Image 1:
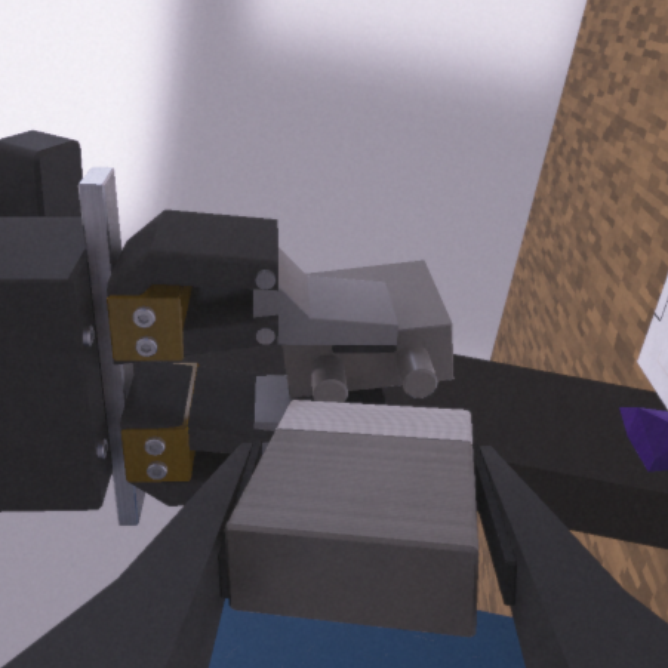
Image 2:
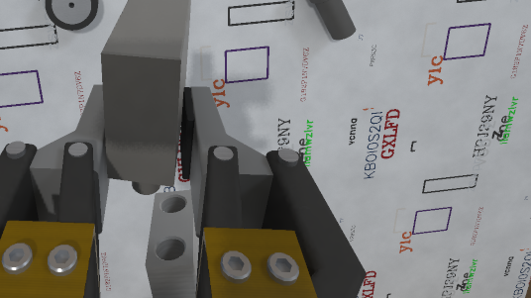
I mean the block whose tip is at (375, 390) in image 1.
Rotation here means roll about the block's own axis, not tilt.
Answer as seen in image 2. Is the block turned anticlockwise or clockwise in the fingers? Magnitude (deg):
clockwise, 7°
